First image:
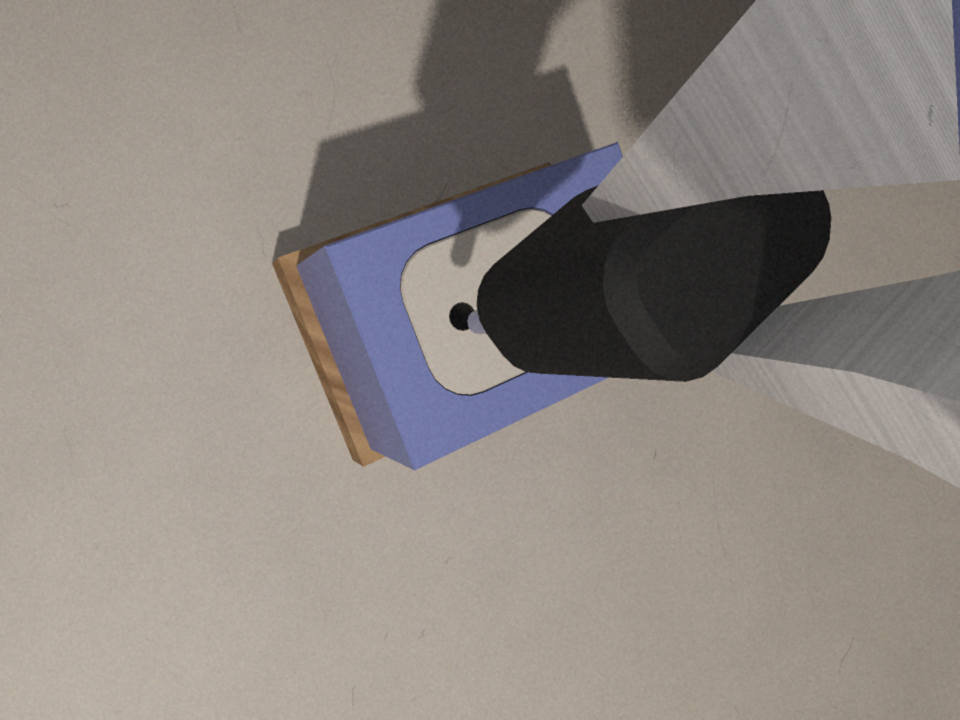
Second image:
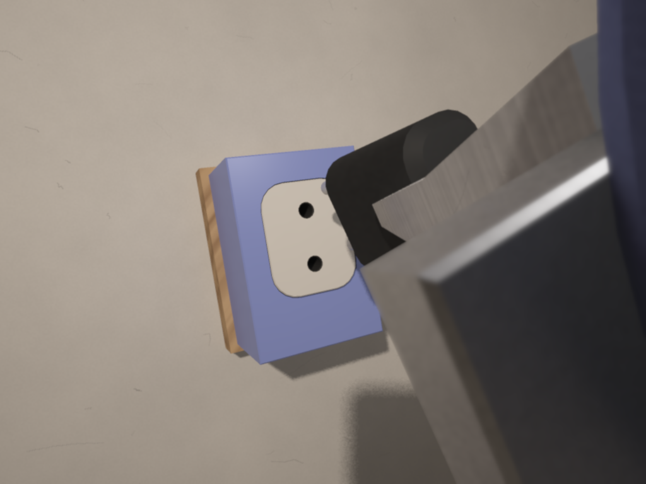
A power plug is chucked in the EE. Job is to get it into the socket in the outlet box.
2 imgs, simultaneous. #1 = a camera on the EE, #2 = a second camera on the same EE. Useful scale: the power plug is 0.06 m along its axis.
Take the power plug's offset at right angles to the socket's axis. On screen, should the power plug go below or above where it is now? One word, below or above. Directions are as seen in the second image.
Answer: below
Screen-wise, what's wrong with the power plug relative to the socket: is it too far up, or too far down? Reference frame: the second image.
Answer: It's too far up on the screen.
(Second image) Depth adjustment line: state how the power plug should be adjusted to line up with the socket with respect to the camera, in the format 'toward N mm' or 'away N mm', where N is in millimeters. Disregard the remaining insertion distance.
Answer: toward 3 mm
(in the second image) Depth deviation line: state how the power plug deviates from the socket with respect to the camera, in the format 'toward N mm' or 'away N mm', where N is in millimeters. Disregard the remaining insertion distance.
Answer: away 3 mm
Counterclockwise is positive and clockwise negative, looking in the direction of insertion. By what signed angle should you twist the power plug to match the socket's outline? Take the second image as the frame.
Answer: -17.1°
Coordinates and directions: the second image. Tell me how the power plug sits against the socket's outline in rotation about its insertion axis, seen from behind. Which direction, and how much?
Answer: Counterclockwise, 17.1 degrees
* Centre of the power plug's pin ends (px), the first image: (516, 289)
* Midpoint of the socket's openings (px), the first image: (502, 300)
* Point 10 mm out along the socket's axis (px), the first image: (522, 296)
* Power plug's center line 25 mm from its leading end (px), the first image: (583, 277)
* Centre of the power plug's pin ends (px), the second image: (339, 216)
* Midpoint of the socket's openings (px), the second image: (310, 237)
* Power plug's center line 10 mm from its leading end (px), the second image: (353, 213)
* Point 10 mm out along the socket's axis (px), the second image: (321, 236)
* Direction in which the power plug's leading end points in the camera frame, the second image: [-0.38, 0.02, 0.93]
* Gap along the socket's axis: 21 mm
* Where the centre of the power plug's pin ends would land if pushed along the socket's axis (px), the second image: (315, 220)
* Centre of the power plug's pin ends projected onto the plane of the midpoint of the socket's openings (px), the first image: (474, 297)
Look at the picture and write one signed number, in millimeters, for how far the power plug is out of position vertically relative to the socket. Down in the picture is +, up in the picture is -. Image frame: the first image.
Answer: -2 mm
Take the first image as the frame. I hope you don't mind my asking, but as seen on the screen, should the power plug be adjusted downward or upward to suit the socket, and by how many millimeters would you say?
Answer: Downward, 2 mm
